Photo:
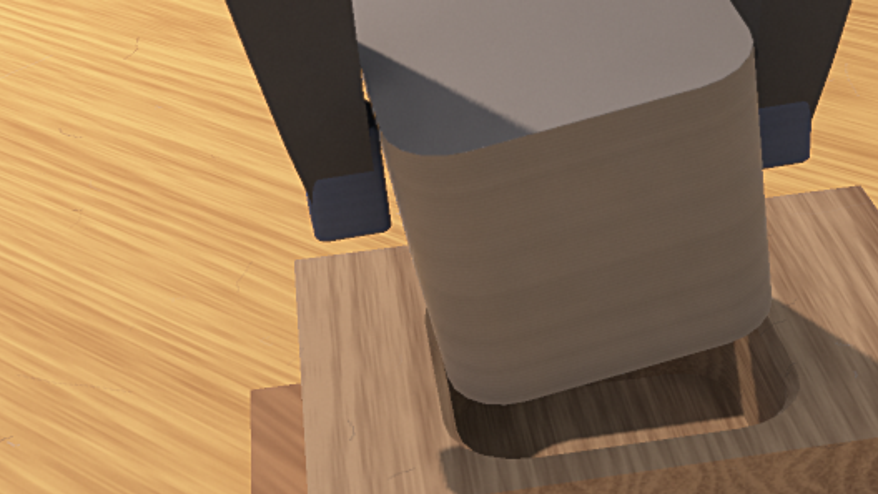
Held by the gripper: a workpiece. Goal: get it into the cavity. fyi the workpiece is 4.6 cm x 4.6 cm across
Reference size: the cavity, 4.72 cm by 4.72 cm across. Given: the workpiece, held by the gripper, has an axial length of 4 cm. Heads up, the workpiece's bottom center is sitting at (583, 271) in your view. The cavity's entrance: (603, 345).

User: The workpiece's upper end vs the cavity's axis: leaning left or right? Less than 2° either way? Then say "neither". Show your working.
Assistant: Bottom at (583, 271)
30 mm back along its center line: (551, 93)
If it were straight, that would be at (571, 73)
The difference has a component of 21.2 px left
At about 7.62 px/mm, that's 21.2 / 7.62 = 2.8 mm
Its upper end leans asin(2.8 / 30) = 5° that way, so its bottom points right
Answer: left
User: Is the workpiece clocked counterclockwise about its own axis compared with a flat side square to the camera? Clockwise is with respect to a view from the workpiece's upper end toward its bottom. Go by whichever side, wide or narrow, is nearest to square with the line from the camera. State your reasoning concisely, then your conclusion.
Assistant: Across its bottom, its midline runs from (429, 314) to (736, 228)
Square to the camera, that would run from (426, 300) to (742, 241)
So it's rolled about 8° counterclockwise
Answer: yes
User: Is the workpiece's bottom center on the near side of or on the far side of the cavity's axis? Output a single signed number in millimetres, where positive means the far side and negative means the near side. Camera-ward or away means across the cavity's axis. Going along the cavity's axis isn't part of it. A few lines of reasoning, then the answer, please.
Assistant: Bottom at (583, 271), cavity at (603, 345)
Gap along the axis ≈ 12.1 mm
Pushed straight in, it lands at (587, 343)
Its miss has a component of 3.3 px to the far side
Scale that way ≈ 3.62 px/mm
Offset = 3.3 / 3.62 = 0.9 mm
Answer: 0.9
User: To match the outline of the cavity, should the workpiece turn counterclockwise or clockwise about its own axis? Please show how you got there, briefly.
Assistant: Across its bottom, its midline runs from (429, 314) to (736, 228)
Matched to the cavity, that would run from (427, 308) to (739, 234)
So it's rolled about 4° counterclockwise
Answer: clockwise
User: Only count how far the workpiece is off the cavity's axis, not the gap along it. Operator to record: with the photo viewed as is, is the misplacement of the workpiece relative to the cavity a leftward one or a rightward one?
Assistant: Leftward
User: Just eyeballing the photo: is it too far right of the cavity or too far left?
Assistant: It's too far left.
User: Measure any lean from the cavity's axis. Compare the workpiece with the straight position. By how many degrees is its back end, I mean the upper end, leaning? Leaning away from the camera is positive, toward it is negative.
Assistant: -9°
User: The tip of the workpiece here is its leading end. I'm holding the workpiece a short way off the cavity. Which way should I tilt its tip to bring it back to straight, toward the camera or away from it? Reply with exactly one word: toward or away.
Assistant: toward
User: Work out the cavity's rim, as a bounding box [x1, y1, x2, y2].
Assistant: [430, 248, 804, 460]
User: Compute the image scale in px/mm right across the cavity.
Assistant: 6.8
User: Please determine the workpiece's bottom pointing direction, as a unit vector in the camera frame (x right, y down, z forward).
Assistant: [0.16, 0.68, 0.71]
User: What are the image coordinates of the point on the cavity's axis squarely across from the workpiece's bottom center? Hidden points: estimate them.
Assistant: (600, 273)
